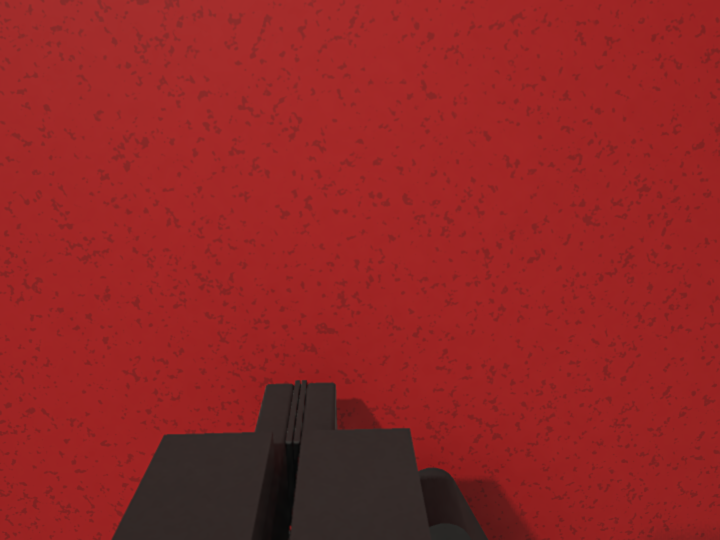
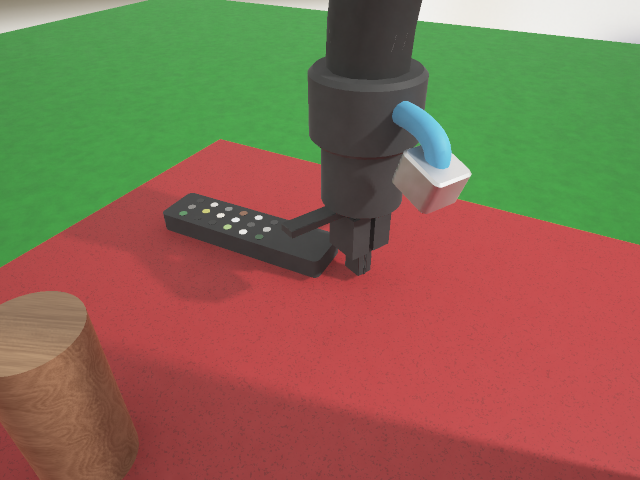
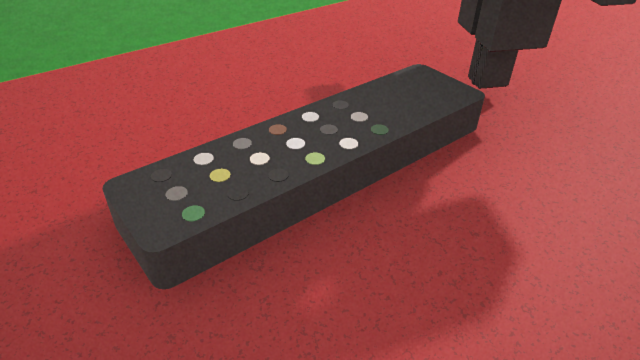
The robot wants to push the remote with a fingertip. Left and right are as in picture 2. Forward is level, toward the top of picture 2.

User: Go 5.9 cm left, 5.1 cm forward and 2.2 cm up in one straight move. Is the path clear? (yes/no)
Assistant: no
